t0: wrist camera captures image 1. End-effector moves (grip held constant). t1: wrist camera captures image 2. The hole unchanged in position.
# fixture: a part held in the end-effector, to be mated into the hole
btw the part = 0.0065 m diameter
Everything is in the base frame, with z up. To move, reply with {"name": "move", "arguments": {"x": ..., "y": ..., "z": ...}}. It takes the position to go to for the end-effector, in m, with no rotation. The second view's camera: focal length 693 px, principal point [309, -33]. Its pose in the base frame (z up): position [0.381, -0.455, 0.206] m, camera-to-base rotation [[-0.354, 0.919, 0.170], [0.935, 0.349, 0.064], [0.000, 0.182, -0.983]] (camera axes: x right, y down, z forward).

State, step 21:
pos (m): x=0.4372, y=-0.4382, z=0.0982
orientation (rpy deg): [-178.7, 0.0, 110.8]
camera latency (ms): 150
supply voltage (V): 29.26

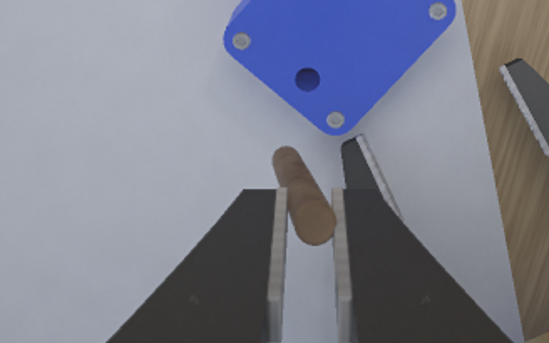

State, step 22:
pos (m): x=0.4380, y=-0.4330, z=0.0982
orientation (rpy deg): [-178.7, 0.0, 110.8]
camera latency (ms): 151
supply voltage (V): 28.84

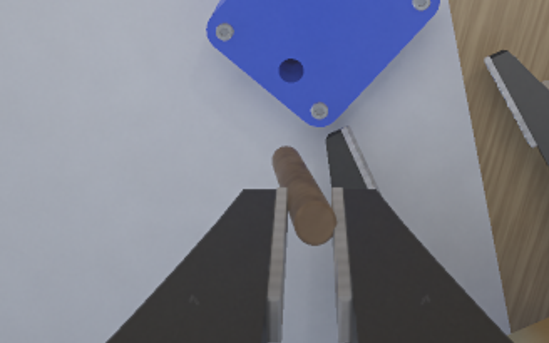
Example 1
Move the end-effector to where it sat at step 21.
{"name": "move", "arguments": {"x": 0.4372, "y": -0.4382, "z": 0.0982}}
